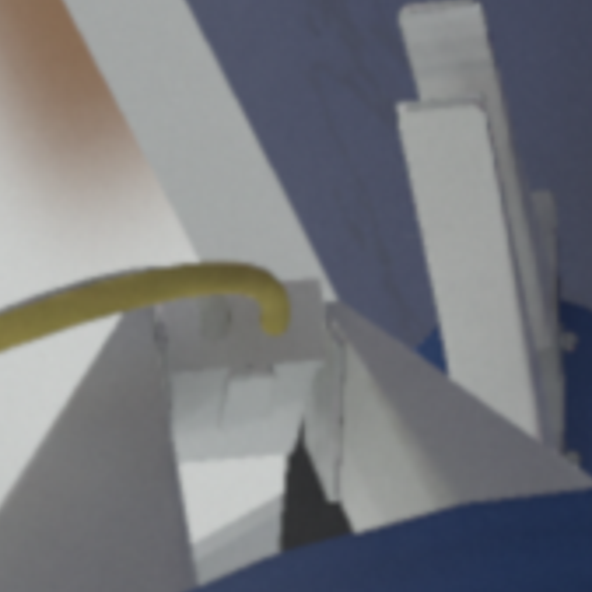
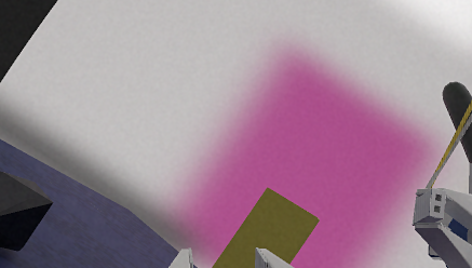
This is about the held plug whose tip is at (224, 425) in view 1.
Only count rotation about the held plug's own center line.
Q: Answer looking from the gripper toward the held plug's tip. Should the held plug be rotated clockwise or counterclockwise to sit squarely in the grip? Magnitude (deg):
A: 5 degrees clockwise
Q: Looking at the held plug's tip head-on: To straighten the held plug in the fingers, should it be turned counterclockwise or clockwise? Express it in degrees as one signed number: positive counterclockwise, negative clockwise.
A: 5
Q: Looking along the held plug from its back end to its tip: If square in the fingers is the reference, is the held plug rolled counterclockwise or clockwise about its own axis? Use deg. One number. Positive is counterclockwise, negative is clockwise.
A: 5
